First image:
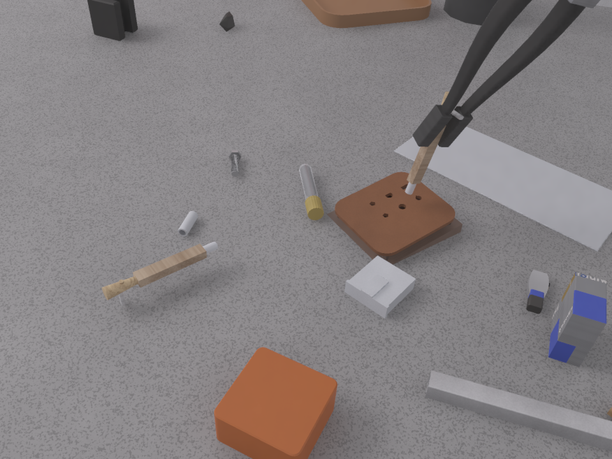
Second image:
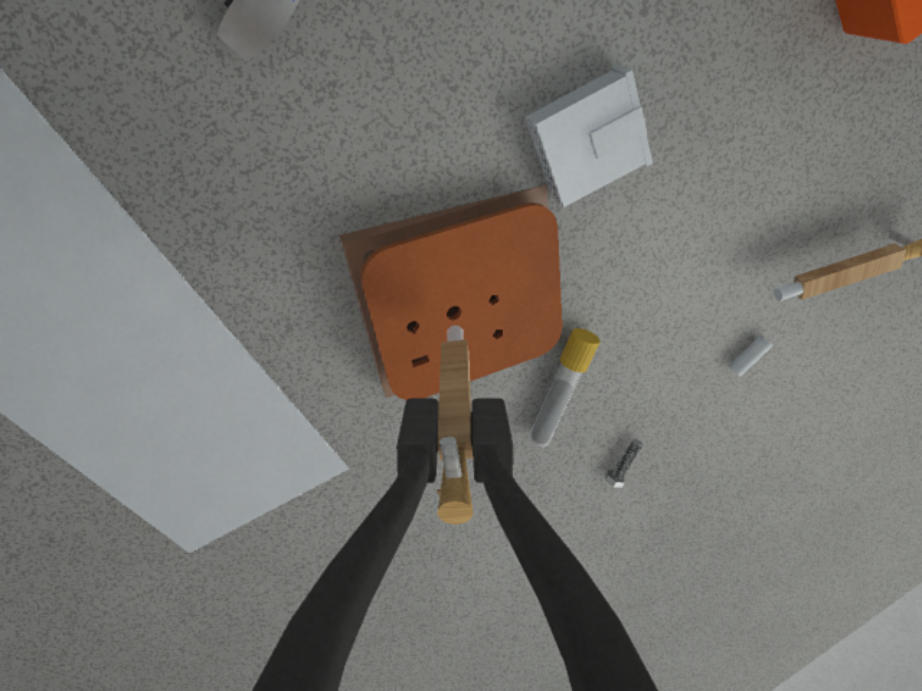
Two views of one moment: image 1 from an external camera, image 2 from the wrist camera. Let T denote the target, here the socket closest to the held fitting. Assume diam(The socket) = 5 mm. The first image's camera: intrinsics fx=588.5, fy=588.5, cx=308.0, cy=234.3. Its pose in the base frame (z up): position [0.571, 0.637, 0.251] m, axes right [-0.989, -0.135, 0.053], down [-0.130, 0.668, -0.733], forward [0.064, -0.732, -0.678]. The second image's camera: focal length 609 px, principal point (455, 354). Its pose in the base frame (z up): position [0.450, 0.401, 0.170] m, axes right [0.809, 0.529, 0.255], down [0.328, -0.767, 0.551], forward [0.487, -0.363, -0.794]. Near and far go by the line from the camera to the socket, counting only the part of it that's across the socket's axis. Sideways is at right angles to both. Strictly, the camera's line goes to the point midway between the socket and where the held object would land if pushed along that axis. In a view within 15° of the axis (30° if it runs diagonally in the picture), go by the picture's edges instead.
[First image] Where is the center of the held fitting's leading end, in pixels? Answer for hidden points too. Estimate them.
(408, 192)
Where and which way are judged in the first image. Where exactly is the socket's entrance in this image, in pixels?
(402, 206)
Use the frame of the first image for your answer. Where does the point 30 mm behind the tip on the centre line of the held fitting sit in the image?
(426, 151)
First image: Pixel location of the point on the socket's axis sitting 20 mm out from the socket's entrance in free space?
(404, 182)
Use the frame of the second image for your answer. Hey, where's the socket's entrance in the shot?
(454, 313)
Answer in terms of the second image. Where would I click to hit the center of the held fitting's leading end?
(455, 331)
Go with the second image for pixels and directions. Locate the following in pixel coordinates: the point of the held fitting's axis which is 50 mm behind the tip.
(455, 454)
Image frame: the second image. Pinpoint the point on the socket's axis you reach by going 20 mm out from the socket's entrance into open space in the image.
(479, 345)
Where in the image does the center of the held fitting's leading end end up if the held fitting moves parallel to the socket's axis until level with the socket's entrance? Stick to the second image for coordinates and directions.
(443, 315)
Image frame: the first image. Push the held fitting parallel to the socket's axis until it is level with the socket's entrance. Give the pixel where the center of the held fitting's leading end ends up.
(407, 204)
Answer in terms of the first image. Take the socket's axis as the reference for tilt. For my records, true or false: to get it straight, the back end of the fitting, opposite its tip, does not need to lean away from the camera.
True
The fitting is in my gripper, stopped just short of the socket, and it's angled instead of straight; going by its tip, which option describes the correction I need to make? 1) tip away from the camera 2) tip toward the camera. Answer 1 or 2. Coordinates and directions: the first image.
1
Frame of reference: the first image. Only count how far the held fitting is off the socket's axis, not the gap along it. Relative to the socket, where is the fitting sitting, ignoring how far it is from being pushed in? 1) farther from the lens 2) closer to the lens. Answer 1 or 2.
1
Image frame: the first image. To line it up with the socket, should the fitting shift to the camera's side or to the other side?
the camera's side
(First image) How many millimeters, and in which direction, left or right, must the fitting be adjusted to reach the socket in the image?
3.0 mm, left
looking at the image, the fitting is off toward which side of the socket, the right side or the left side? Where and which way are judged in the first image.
the right side
